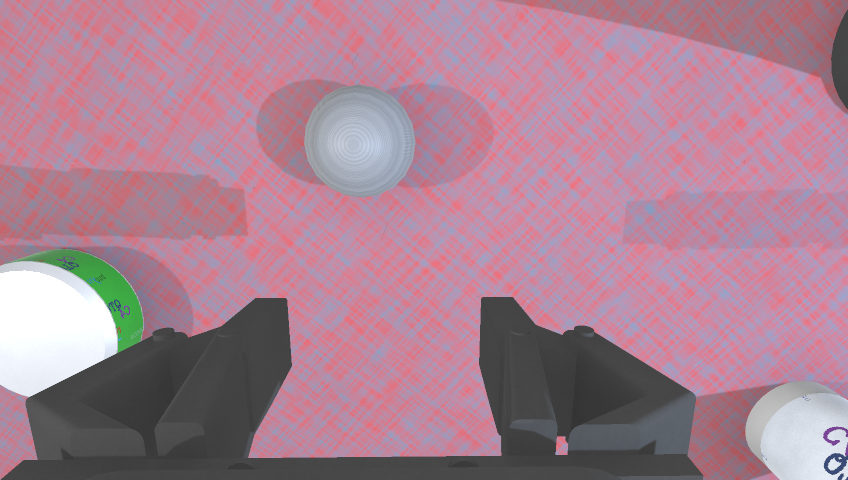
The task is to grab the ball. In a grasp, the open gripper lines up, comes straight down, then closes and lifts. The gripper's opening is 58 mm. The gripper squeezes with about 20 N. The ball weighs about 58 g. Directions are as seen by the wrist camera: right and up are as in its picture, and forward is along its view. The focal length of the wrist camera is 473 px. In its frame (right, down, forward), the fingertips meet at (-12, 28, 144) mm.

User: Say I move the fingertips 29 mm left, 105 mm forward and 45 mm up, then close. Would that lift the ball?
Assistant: No.

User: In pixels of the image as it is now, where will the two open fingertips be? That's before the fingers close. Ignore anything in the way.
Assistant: (291, 209) and (402, 209)

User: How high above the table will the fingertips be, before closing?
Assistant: 35 mm
